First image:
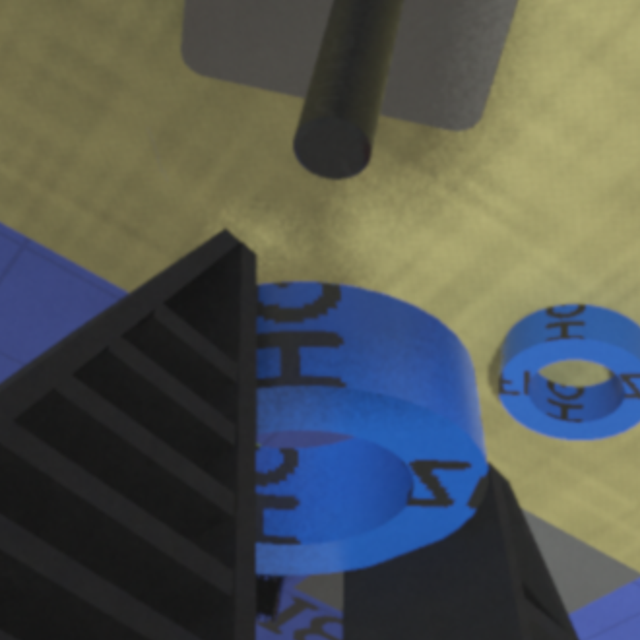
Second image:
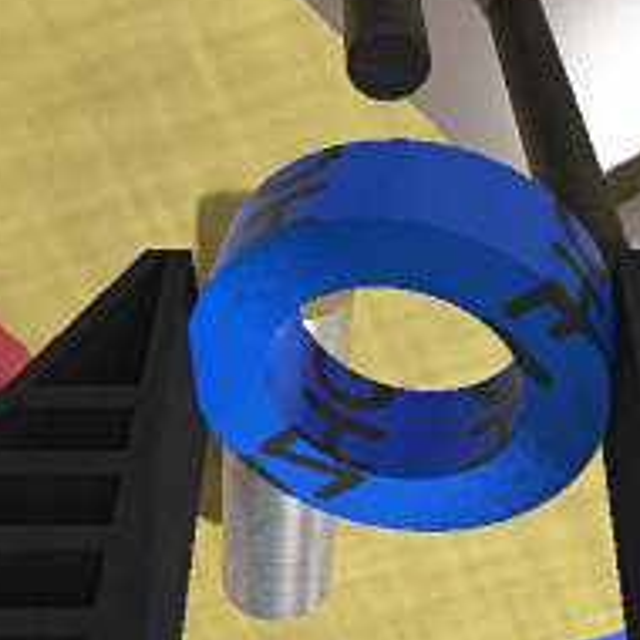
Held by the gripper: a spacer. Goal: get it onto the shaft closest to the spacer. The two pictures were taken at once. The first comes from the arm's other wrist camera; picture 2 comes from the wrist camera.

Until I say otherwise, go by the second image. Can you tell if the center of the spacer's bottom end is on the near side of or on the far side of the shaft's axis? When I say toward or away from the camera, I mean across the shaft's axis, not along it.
far side

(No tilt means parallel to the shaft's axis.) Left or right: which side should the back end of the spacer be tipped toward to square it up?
Right

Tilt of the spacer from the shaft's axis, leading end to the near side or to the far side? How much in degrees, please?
near side, 3.2°

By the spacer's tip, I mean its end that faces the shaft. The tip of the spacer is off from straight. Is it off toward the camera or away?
toward
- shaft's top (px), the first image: (331, 153)
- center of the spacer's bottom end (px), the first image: (294, 391)
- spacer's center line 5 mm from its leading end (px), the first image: (295, 447)
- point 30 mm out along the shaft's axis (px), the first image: (272, 387)
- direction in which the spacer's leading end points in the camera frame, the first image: [-0.03, -0.79, 0.61]
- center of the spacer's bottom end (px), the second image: (414, 301)
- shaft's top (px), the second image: (388, 66)
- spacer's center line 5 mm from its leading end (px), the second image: (402, 350)
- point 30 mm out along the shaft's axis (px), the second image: (410, 256)
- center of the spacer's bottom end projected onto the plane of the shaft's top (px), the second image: (390, 93)
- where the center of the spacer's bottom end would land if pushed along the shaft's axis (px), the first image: (352, 140)
